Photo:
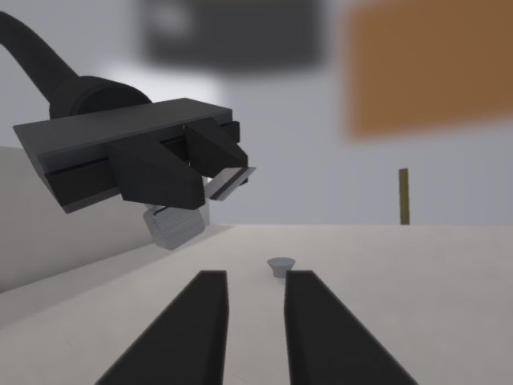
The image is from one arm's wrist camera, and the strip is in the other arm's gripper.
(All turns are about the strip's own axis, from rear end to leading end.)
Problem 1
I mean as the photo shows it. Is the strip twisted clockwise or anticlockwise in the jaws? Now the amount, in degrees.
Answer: anticlockwise, 15.5 degrees

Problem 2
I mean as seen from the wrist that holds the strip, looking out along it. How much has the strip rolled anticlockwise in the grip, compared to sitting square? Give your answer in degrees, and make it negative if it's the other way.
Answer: -15.5

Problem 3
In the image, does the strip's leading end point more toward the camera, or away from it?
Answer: toward
